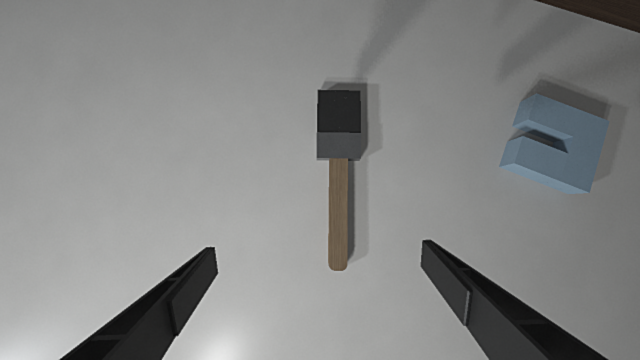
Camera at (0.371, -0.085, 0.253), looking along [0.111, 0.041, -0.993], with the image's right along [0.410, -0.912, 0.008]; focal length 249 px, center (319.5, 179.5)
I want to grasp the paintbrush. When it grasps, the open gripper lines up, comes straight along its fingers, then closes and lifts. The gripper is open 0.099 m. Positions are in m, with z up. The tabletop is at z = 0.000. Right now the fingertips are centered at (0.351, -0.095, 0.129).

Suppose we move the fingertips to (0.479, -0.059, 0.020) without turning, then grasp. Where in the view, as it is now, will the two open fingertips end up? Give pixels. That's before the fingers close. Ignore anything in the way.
(288, 98) and (388, 96)

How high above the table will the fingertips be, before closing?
0.020 m

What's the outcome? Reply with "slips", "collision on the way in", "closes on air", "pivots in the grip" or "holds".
closes on air

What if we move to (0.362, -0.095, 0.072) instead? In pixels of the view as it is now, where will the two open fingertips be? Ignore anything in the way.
(255, 230) and (394, 225)

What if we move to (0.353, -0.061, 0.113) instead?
(175, 224) and (354, 218)

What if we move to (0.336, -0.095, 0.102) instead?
(223, 275) and (392, 269)

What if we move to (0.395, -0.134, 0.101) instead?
(325, 208) and (487, 203)

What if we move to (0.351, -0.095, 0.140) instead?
(207, 264) and (430, 257)

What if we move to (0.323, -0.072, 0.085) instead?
(192, 271) and (344, 266)

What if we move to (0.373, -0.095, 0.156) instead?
(213, 221) and (470, 213)
